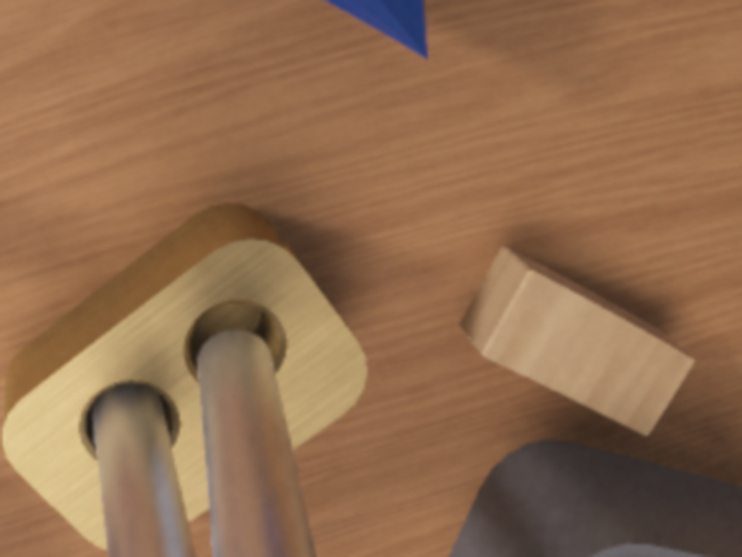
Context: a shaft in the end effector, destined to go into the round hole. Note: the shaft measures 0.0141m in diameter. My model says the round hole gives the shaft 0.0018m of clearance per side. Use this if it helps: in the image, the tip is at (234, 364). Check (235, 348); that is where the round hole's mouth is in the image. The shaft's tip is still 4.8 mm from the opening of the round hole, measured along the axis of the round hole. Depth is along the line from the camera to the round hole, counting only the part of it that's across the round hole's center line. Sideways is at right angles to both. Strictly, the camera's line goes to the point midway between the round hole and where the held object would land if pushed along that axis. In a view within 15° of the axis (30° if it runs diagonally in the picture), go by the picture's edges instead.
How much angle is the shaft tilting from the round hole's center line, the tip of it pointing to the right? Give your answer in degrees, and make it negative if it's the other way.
5

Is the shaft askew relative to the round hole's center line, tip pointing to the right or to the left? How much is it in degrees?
5° right

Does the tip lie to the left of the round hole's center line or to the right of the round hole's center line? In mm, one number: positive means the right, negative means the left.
-1

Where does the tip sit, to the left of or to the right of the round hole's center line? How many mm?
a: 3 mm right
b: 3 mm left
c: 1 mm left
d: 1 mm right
c

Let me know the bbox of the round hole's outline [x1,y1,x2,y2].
[189, 305, 280, 389]

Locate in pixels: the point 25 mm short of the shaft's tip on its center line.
(244, 427)

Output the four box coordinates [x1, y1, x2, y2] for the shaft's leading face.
[197, 329, 271, 397]
